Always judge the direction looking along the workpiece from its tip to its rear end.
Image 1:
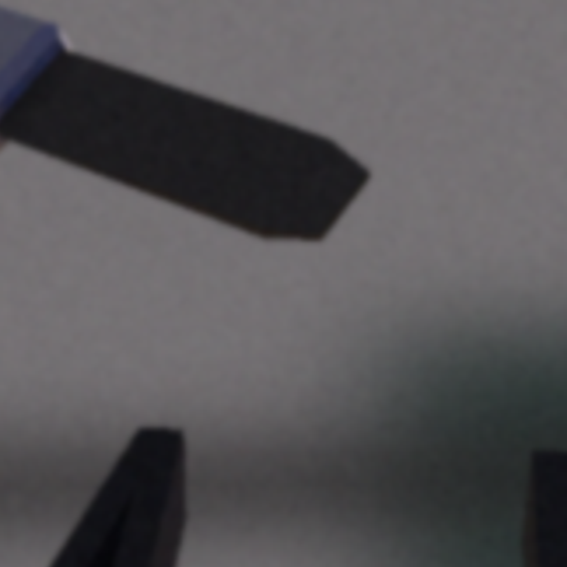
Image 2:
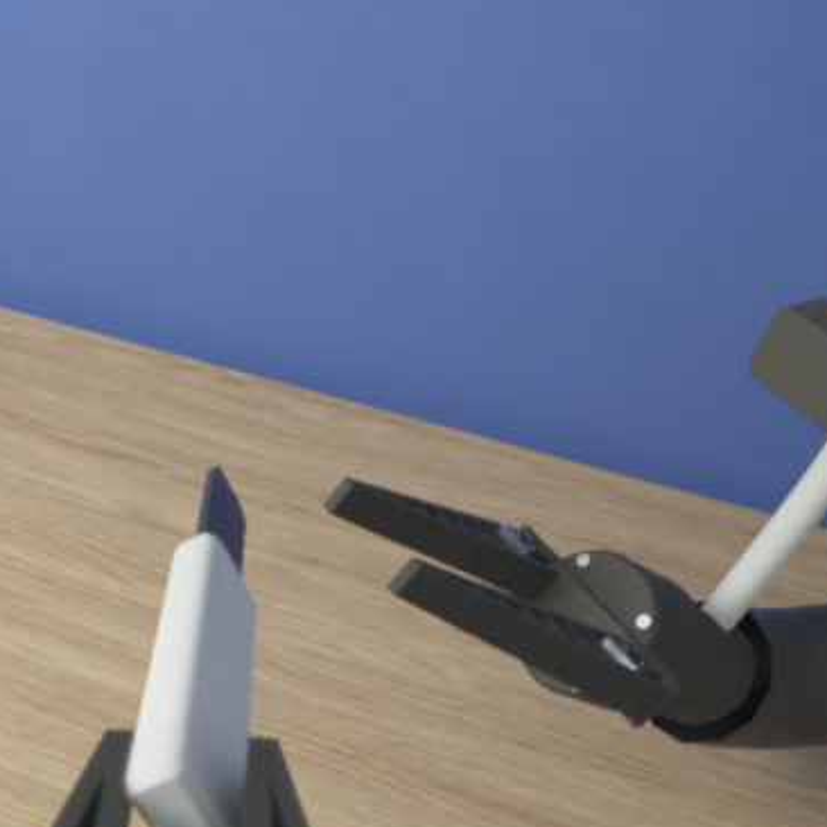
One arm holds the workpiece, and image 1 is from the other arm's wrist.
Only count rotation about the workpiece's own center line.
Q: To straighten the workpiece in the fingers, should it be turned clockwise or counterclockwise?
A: Counterclockwise
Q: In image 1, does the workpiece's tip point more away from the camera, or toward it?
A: Toward
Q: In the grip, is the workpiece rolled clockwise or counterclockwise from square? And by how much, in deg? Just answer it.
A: Clockwise, 31°
